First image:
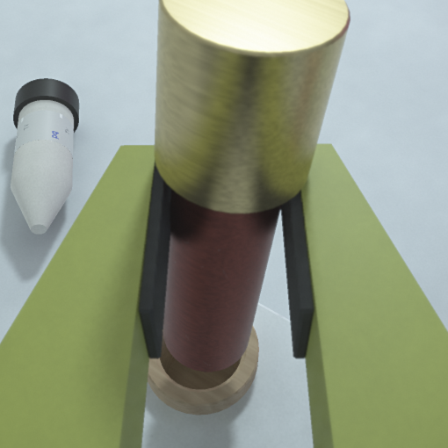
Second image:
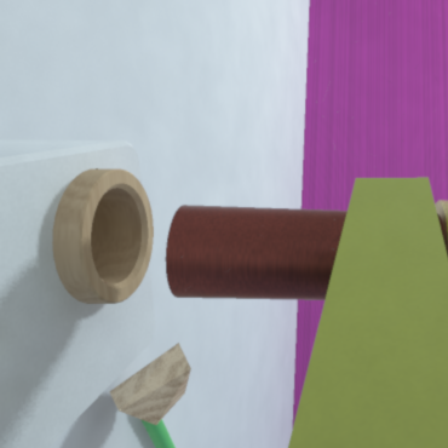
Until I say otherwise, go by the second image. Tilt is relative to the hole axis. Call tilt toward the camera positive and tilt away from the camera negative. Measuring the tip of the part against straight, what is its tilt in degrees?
+5°
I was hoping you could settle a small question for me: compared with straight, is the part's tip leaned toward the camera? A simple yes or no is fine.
Yes
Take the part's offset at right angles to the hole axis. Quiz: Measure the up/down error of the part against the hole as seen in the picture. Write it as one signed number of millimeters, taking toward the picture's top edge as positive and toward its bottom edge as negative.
-4 mm
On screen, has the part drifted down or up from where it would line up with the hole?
Down
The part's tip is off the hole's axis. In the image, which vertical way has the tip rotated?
Up
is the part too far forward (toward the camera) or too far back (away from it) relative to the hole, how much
too far forward, 1 mm
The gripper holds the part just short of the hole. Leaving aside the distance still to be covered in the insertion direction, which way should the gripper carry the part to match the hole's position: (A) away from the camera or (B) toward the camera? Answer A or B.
A
